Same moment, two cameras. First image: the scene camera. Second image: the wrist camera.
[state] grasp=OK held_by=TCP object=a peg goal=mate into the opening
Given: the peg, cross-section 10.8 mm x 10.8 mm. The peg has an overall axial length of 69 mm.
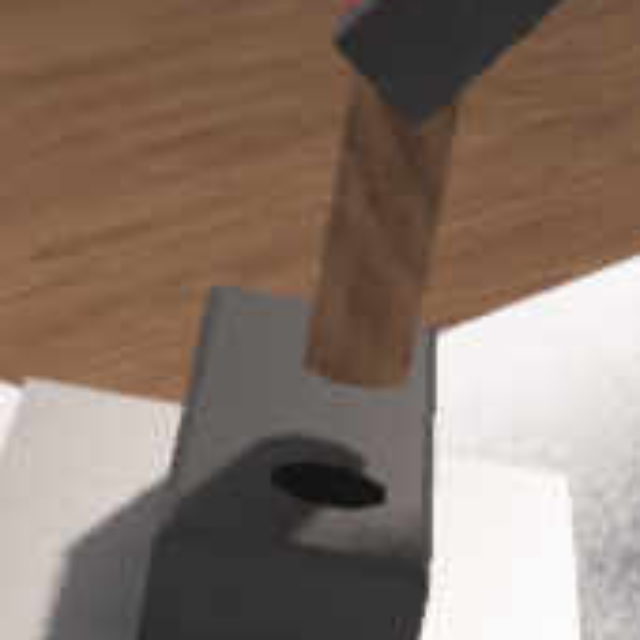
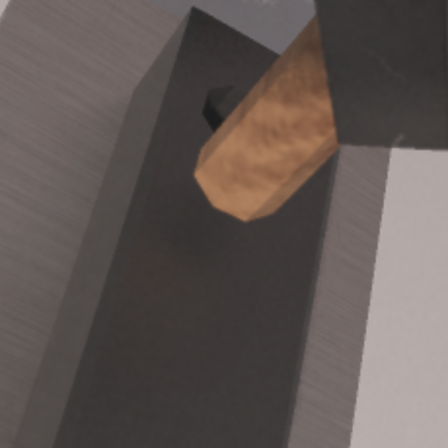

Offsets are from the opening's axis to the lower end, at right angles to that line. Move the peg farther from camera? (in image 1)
No
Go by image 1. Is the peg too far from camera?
Yes
